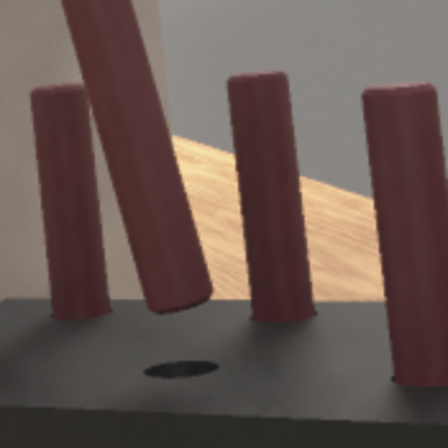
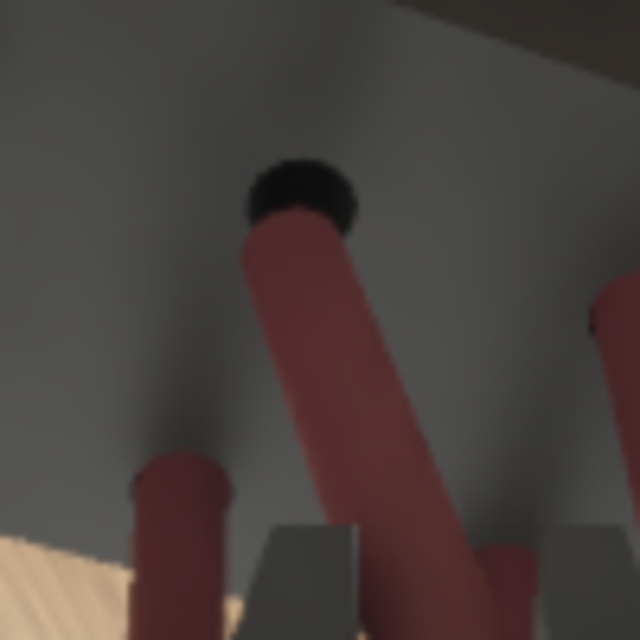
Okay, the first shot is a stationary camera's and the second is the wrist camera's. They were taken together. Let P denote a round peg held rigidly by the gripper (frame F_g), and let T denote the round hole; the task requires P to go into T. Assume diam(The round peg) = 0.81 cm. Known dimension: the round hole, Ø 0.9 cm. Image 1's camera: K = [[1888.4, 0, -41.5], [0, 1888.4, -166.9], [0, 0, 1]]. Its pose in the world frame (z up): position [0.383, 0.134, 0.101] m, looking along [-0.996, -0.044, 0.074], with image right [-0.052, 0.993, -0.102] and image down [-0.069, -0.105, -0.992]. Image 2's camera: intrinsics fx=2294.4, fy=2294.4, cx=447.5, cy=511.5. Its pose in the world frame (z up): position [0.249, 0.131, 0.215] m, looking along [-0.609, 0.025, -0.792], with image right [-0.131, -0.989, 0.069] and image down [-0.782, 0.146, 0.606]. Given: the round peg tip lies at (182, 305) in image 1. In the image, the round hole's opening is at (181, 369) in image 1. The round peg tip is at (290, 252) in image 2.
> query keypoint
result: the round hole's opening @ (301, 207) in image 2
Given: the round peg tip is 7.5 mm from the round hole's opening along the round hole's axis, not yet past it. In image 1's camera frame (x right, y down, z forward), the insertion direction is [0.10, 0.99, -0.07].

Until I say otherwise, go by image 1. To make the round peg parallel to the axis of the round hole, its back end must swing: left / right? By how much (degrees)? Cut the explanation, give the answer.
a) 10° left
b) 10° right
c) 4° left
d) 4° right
b
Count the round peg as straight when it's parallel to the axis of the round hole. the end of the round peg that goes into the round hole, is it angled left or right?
right
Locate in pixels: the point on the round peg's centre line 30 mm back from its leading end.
(112, 57)
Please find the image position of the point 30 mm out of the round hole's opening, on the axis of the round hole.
(153, 112)
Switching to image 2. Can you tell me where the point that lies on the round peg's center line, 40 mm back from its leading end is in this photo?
(403, 552)
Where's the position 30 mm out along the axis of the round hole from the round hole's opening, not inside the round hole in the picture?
(309, 422)
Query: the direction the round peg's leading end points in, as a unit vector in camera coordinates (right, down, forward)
[-0.23, -0.57, 0.79]
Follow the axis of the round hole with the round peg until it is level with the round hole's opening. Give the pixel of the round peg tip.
(289, 204)
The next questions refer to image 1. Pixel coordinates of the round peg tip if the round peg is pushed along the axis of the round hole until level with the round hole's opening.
(189, 369)
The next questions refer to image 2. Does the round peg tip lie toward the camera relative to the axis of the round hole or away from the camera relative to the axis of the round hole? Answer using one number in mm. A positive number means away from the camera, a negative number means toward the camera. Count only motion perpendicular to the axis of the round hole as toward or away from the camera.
0
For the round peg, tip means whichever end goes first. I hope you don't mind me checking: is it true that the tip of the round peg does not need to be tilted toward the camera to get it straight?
No
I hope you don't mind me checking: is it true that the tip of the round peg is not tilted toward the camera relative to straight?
Yes
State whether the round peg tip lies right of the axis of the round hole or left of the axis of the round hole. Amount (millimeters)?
Left, 1 mm
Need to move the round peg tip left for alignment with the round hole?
No
